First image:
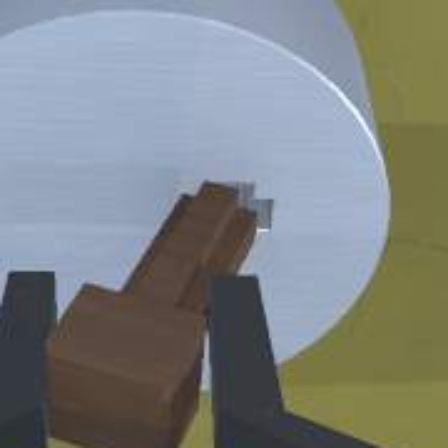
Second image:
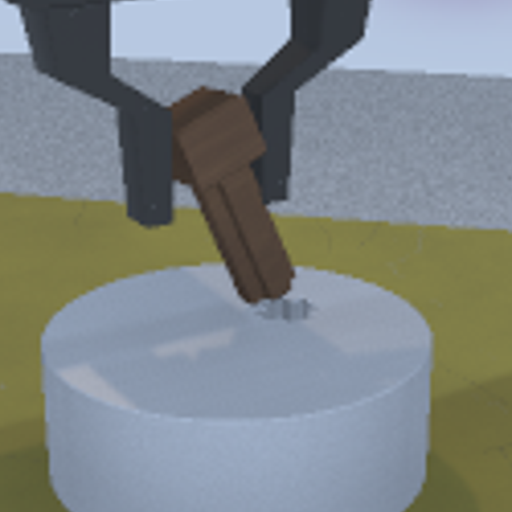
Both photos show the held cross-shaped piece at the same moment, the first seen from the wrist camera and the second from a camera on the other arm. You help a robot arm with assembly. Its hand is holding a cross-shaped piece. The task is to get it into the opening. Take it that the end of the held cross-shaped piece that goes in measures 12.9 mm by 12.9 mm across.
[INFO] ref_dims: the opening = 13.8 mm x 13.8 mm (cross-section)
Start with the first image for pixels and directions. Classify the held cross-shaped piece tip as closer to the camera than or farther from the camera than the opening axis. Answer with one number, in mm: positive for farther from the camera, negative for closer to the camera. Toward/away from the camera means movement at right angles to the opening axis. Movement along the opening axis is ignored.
-3.7
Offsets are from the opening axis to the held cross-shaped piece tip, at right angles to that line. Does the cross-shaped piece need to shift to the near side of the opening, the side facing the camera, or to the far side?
far
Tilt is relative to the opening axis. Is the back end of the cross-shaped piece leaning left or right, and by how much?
Left, 20.6°
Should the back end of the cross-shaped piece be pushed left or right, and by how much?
Right, 20.6°
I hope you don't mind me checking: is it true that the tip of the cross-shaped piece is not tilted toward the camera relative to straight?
Yes
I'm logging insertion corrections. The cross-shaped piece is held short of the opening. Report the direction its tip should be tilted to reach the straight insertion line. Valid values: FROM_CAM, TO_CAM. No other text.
TO_CAM
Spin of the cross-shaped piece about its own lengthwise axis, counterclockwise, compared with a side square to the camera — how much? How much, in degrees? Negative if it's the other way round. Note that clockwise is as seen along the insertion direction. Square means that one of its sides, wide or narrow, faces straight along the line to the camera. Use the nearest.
19.9
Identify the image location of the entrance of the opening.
(231, 215)
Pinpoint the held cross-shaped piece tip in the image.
(220, 214)
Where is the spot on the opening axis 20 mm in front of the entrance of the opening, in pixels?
(237, 299)
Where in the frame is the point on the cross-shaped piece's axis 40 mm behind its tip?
(129, 370)
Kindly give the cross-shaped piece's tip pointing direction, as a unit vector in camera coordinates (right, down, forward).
[0.37, -0.61, 0.70]
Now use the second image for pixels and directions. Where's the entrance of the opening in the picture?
(285, 308)
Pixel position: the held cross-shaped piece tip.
(269, 290)
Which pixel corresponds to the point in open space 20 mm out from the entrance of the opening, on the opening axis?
(285, 227)
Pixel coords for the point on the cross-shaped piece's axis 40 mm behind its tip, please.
(205, 143)
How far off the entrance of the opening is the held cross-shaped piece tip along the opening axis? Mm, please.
4.0 mm
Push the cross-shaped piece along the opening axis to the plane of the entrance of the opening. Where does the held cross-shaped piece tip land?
(269, 306)
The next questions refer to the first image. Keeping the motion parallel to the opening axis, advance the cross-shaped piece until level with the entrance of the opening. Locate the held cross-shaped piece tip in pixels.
(219, 198)
